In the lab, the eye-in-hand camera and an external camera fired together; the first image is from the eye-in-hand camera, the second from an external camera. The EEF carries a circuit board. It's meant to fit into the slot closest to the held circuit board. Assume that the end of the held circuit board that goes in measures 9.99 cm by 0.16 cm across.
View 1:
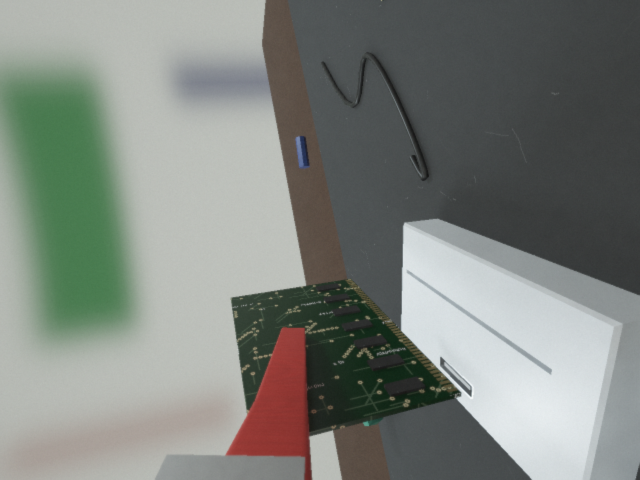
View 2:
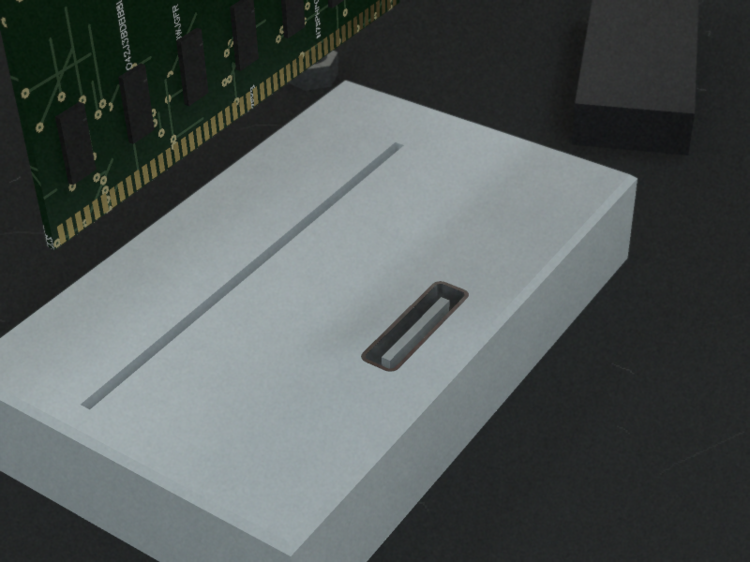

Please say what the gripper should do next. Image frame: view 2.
It's lined up and straight, so guide it straight in.
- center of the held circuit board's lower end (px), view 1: [391, 321]
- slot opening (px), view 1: [459, 308]
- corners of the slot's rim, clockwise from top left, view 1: [408, 270], [547, 366], [546, 372], [408, 273]
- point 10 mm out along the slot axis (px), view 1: [441, 311]
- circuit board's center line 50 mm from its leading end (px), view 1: [279, 342]
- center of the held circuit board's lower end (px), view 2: [246, 110]
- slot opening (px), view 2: [261, 259]
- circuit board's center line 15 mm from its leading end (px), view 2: [239, 37]
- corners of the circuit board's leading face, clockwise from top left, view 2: [59, 239], [386, 6], [392, 8], [66, 242]
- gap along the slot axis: 34.9 mm
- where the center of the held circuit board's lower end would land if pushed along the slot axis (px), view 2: [260, 260]
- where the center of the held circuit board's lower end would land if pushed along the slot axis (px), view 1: [459, 308]

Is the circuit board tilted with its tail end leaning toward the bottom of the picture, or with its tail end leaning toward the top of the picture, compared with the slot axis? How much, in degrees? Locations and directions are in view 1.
0°

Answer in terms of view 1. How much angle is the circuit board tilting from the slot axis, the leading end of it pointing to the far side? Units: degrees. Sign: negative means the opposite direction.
0
